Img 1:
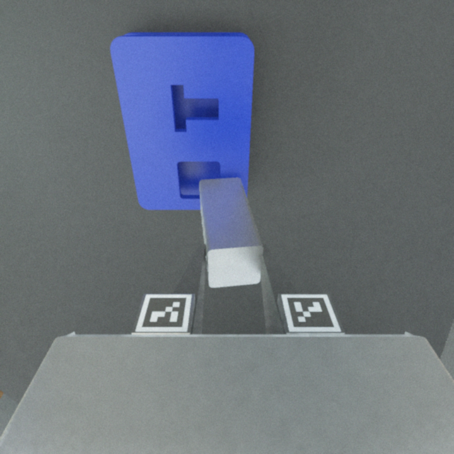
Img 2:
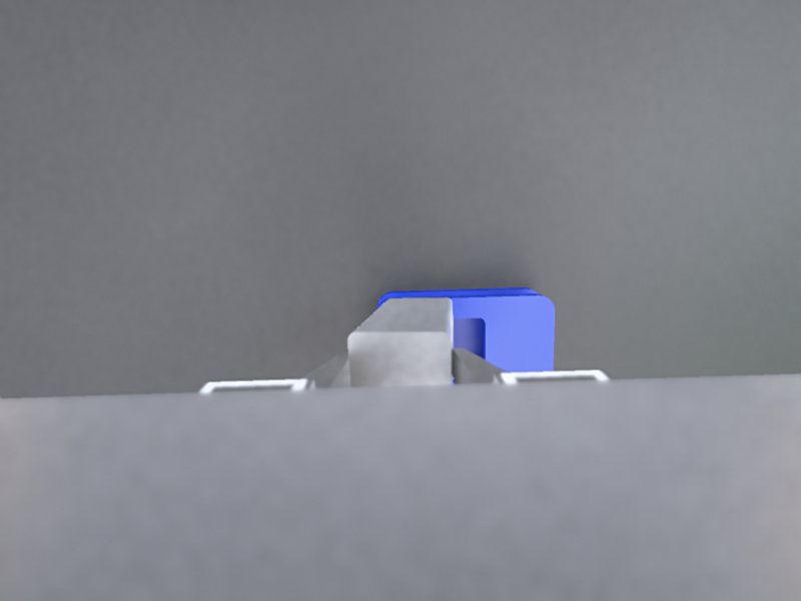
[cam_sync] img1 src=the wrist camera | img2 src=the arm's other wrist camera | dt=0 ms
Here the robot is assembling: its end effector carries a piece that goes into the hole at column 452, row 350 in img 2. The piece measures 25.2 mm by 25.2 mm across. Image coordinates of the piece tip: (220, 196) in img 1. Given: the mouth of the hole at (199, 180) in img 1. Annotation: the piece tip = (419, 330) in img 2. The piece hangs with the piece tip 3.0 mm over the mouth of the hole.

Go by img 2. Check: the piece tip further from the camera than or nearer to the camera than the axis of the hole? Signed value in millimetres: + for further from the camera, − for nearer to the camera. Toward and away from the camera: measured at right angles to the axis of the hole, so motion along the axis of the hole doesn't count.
-12
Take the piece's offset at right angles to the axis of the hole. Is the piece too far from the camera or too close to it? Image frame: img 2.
Too close to the camera, by 12 mm.
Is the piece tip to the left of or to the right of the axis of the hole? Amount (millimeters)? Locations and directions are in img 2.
Left, 10 mm
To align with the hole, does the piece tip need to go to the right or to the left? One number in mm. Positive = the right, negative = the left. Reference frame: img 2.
10
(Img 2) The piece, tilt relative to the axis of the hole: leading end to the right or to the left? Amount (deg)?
Right, 6°
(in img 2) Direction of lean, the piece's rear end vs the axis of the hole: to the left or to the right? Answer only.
Left
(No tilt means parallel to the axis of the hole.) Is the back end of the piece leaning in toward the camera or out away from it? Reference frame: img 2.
toward
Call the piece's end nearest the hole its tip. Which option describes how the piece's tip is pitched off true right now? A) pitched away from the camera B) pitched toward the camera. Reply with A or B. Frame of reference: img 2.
A
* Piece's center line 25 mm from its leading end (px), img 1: (225, 220)
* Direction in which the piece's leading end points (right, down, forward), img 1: [-0.12, -0.61, 0.78]
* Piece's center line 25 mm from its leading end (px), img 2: (413, 346)
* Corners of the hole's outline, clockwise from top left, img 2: (418, 319), (485, 317), (485, 381), (420, 383)
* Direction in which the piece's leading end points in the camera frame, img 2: [0.12, -0.14, 0.98]
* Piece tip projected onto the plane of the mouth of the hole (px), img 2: (419, 328)
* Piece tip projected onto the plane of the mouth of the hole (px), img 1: (220, 193)
